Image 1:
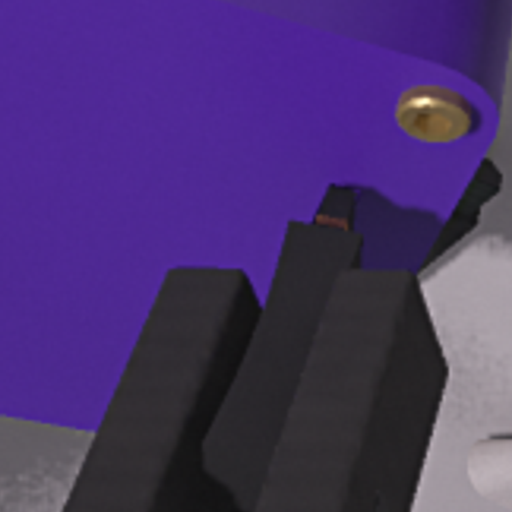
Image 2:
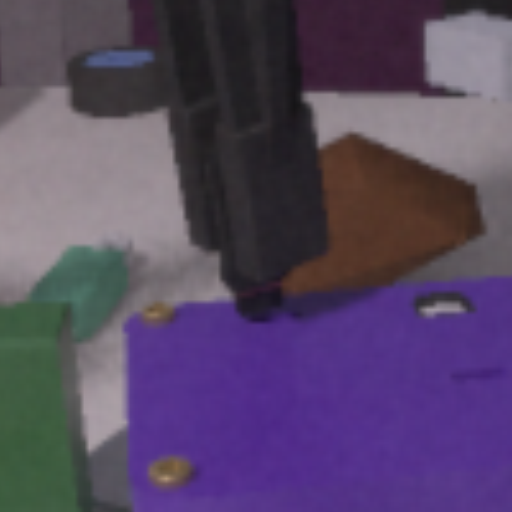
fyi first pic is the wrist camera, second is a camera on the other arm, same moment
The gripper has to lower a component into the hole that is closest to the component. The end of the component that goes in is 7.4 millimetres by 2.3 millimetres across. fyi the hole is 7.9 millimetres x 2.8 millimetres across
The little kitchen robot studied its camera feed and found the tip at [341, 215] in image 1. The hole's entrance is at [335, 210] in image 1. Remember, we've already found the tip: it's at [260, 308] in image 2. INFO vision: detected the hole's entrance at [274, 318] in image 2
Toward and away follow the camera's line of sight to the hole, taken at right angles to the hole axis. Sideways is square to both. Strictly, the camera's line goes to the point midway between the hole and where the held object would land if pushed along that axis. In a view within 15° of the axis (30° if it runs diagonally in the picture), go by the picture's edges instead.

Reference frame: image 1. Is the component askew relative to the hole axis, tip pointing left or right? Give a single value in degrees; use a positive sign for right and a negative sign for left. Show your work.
Tip at [341, 215]
20 mm back along its center line: [274, 404]
If it were straight, that would be at [300, 424]
The difference has a component of 29.3 px left
At about 13.62 px/mm, that's 29.3 / 13.62 = 2.2 mm
Its rear end leans asin(2.2 / 20) = 6° that way, so its tip points right
Final answer: 6

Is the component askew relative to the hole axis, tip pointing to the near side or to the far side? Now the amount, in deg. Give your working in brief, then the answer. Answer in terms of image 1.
Tip at [341, 215]
20 mm back along its center line: [274, 404]
If it were straight, that would be at [300, 424]
The difference has a component of 13.7 px to the near side
At about 5.9 px/mm, that's 13.7 / 5.9 = 2.3 mm
Its rear end leans asin(2.3 / 20) = 7° that way, so its tip points to the far side
Final answer: Far side, 7 deg

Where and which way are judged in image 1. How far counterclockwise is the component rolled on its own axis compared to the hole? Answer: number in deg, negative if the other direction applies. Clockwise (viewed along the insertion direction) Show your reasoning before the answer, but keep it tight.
Across its tip, its midline runs from [327, 213] to [355, 218]
Matched to the hole, that would run from [328, 211] to [355, 220]
So it's rolled about 13° counterclockwise
Final answer: 13

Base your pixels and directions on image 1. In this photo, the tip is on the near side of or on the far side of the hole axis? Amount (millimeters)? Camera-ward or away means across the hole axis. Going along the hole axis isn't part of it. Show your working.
Image 1: tip at [341, 215], hole at [335, 210]
Image 2: tip at [260, 308], hole at [274, 318]
Let g be the gap along the axis, d the offset away from image 1's camera, and s the offset to the right in image 1
s ≈ 0.6 mm
In image 1 it looks 0.3 mm out along the axis: 0.84 g + 0.55 d = 0.3
In image 2 it looks -2.1 mm across the axis (right is positive): 0.98 d - 0.22 s = -2.1
Solving: g = 1.7 mm, d = -2.0 mm
Final answer: Near side, 2.0 mm

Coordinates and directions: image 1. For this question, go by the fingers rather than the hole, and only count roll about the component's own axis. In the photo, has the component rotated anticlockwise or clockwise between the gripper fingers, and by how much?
It has rotated 16° clockwise between the fingers.

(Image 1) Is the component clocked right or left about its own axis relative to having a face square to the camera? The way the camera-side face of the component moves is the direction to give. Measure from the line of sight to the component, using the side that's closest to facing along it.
Left
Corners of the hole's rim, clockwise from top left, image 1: [329, 182], [363, 191], [340, 237], [307, 229]
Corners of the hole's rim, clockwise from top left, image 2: [248, 316], [298, 312], [300, 319], [249, 323]
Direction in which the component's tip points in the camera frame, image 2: [0.09, 0.87, 0.49]
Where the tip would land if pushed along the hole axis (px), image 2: [260, 318]
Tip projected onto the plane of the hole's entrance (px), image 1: [345, 199]
